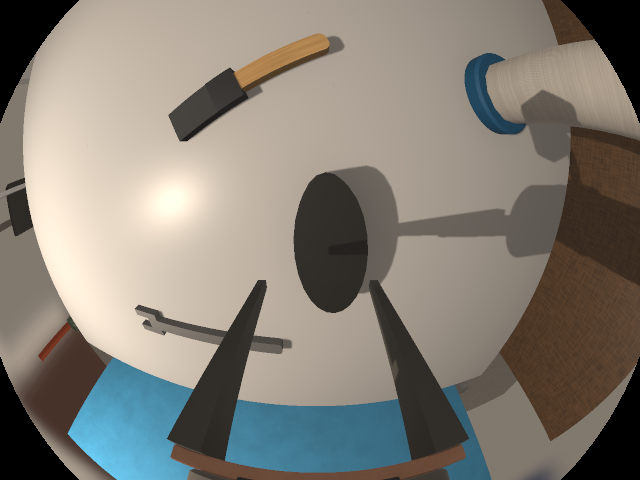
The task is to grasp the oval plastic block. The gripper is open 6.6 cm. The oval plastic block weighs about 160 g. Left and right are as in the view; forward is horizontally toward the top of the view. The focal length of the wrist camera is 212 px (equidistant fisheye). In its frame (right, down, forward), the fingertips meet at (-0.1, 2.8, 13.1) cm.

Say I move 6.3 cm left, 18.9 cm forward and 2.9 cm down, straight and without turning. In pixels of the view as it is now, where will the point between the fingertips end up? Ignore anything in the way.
(230, 22)

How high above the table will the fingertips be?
4.1 cm

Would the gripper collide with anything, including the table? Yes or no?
No

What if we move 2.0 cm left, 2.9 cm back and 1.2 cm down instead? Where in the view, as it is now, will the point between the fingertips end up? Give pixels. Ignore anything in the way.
(291, 306)

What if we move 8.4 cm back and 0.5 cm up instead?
(318, 365)
